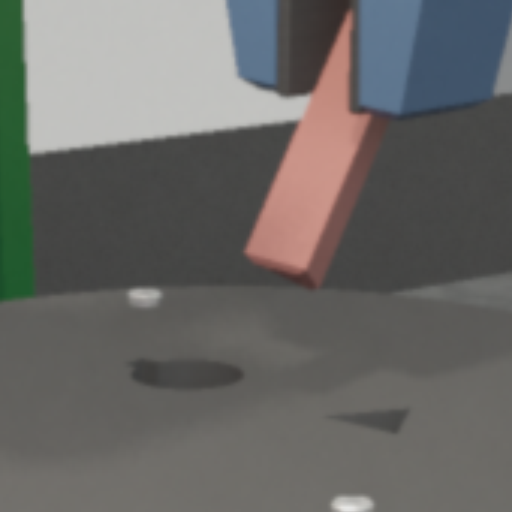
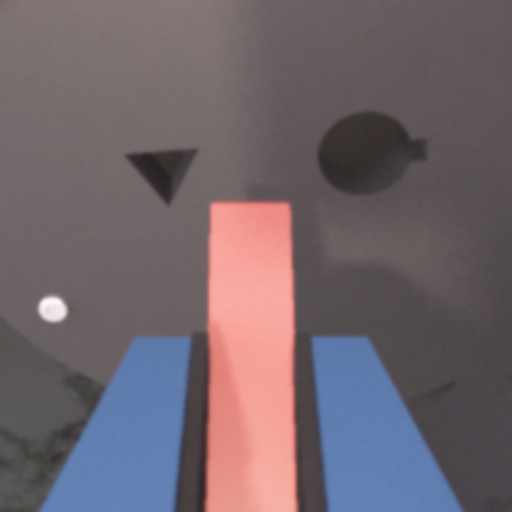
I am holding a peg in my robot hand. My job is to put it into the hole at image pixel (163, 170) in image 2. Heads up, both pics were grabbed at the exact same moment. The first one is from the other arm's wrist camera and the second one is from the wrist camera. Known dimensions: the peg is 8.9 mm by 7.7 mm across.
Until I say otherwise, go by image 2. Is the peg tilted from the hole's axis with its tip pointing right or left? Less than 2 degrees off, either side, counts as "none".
none

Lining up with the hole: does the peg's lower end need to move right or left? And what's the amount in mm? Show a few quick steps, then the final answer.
Tip at [250, 209], hole at [163, 170]
Gap along the axis ≈ 13.7 mm
Pushed straight in, it lands at [246, 154]
Its miss has a component of 82.2 px right
Scale that way ≈ 7.57 px/mm
Offset = 82.2 / 7.57 = 10.9 mm
Answer: 10.9 mm left

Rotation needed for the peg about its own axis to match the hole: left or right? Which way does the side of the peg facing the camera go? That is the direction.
left

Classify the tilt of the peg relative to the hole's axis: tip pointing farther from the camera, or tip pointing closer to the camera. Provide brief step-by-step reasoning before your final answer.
If it were straight, the peg would be seen about 32° from end-on
It's seen about 64° from end-on
Its back end leans 64 - 32 = 32° farther from the camera, so its tip points closer to the camera
Answer: closer

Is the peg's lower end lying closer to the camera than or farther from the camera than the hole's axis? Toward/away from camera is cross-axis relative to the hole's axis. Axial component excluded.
closer

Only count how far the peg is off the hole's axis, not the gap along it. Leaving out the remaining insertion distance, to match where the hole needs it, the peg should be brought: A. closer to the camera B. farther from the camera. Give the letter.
B
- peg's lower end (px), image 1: [287, 275]
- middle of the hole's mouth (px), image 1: [377, 419]
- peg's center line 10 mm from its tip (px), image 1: [324, 188]
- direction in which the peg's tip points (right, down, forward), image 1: [-0.39, 0.92, -0.01]
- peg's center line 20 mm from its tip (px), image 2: [251, 379]
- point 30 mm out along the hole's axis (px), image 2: [147, 314]
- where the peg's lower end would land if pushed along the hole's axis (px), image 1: [287, 402]

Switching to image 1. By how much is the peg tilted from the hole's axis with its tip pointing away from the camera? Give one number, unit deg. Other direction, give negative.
-23

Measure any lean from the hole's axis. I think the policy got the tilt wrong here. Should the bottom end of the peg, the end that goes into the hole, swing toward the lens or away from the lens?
away
